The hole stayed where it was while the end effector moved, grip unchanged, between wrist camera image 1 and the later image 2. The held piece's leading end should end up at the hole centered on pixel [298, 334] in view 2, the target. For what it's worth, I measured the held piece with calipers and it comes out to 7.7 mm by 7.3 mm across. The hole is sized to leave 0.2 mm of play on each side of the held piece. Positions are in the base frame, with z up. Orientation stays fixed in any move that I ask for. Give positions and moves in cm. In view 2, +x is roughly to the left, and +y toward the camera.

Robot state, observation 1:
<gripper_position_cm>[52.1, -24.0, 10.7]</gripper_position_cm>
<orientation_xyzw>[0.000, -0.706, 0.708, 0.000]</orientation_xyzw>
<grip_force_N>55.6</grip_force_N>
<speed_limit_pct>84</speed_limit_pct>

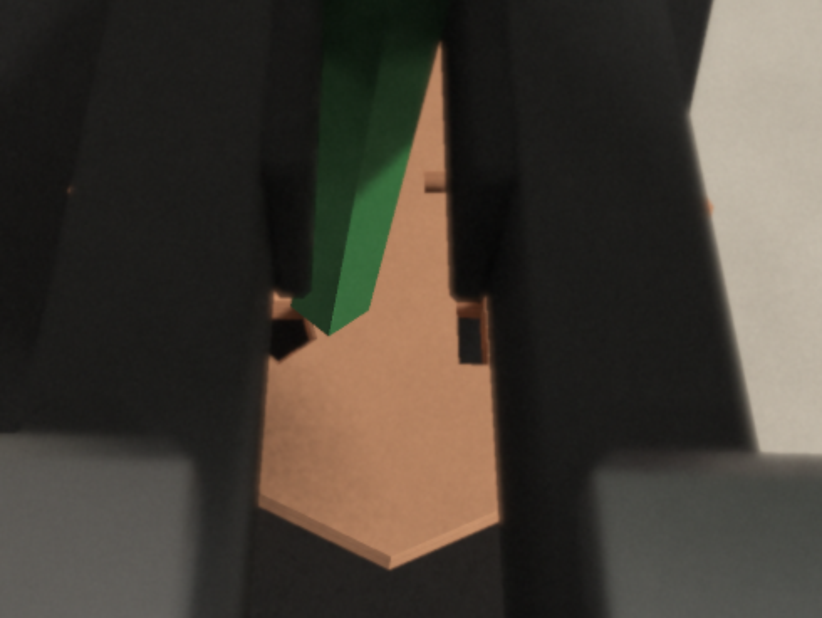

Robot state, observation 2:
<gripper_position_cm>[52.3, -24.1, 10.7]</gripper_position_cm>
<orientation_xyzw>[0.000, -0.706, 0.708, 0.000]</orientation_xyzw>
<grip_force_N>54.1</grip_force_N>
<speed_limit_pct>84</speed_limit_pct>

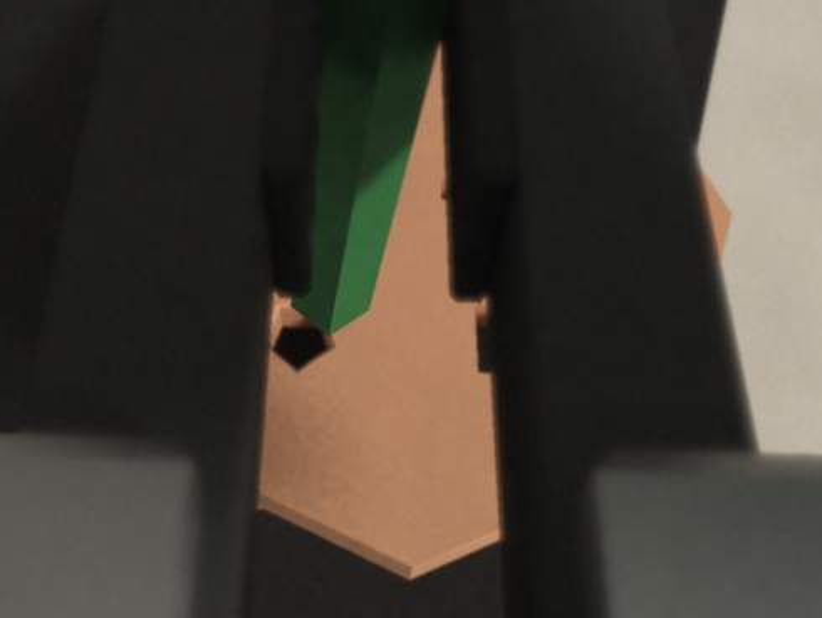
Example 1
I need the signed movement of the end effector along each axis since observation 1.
[0.2, -0.1, 0.0]
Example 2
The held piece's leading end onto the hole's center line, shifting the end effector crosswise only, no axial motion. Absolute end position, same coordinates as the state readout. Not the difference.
[52.7, -24.7, 10.7]
